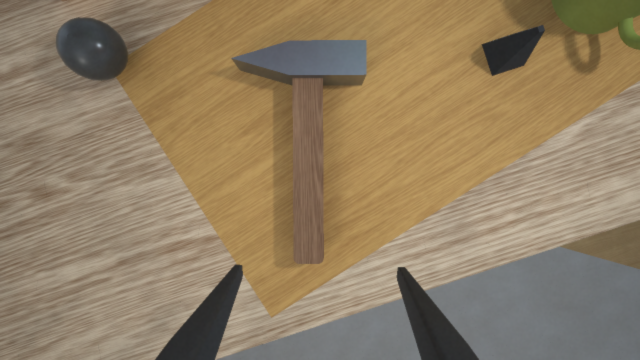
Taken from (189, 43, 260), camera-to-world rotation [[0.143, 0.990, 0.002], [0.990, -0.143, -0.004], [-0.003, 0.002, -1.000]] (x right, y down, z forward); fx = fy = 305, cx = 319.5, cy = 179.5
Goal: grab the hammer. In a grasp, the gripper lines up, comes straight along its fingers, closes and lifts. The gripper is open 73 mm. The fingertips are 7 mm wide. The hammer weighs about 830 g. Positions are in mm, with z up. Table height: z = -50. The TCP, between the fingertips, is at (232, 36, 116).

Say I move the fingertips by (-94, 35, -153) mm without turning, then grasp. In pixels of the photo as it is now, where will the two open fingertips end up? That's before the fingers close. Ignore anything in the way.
(305, 123) and (379, 124)

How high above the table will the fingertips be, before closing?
13 mm

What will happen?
A finger hits the hammer on the way in.

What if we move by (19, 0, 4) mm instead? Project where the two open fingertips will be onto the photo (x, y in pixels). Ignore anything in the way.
(246, 314) and (405, 317)

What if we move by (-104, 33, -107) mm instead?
(298, 101) and (386, 102)
